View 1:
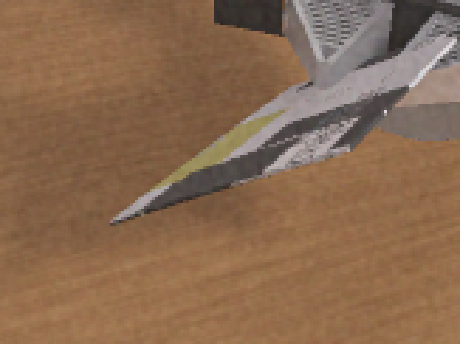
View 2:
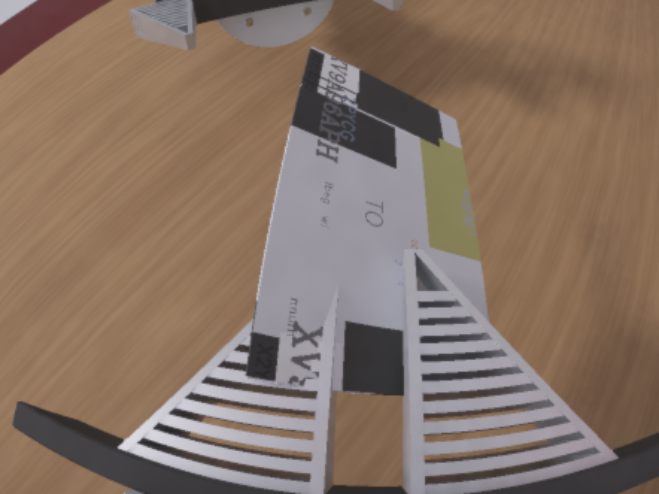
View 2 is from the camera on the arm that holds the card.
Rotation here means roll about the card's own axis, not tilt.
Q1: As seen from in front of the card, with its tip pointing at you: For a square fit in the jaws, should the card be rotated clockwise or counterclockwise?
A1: clockwise
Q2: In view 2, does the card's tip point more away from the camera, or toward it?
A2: away
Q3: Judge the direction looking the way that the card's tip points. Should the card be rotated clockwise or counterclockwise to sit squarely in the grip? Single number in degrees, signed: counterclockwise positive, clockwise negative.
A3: 31.5
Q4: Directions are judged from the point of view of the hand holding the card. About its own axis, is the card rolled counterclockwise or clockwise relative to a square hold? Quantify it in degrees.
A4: clockwise, 31.5 degrees
